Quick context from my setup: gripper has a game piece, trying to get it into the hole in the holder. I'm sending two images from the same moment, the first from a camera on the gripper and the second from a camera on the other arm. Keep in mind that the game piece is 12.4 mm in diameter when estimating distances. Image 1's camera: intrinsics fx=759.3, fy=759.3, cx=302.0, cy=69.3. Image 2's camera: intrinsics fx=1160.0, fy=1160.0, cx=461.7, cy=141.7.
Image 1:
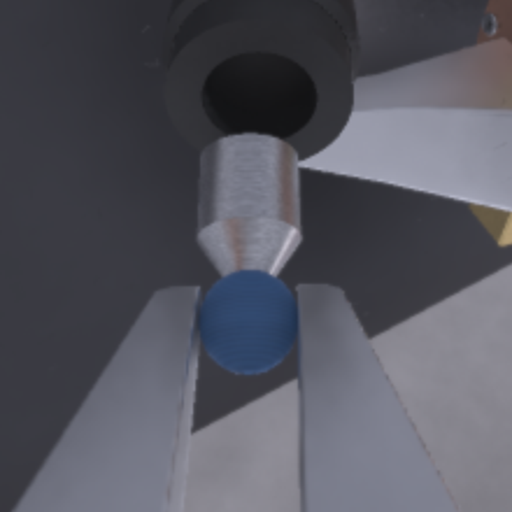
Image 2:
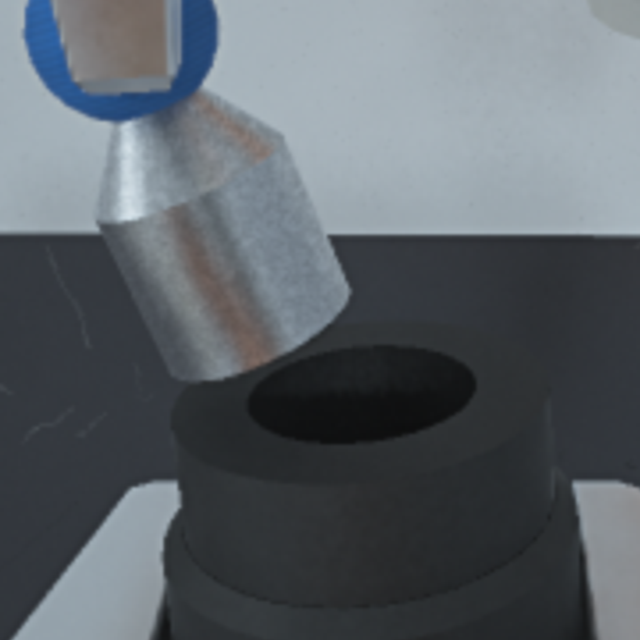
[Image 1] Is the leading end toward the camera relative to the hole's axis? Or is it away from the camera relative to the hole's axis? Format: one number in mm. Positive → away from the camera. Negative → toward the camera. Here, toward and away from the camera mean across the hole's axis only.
6
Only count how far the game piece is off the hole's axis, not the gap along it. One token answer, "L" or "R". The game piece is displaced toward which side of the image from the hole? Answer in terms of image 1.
L
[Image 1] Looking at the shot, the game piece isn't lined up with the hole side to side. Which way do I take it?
Right
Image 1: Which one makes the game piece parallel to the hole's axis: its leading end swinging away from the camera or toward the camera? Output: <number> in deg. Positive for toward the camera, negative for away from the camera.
-17
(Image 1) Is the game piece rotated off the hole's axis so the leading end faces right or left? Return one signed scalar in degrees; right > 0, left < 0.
-3
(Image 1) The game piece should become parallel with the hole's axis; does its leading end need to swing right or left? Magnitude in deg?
right, 3°
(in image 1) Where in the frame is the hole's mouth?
(259, 99)
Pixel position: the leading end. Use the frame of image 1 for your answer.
(249, 156)
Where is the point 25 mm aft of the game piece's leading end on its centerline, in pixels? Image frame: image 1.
(249, 356)
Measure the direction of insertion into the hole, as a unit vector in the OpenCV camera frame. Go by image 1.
[-0.02, -0.59, 0.81]
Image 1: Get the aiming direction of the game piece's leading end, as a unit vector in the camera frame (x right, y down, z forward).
[-0.04, -0.80, 0.59]
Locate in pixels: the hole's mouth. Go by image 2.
(362, 390)
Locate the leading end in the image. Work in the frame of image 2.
(262, 332)
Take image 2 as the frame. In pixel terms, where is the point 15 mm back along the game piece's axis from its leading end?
(166, 122)
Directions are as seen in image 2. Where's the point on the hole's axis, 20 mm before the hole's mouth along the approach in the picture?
(337, 86)
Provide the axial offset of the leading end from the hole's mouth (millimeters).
4 mm
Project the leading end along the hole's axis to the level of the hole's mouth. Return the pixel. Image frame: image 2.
(268, 392)
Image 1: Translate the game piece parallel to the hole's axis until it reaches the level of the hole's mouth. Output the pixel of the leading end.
(250, 135)
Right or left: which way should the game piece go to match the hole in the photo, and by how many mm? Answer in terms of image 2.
Right, 6 mm
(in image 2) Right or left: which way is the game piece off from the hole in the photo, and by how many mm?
Left, 6 mm
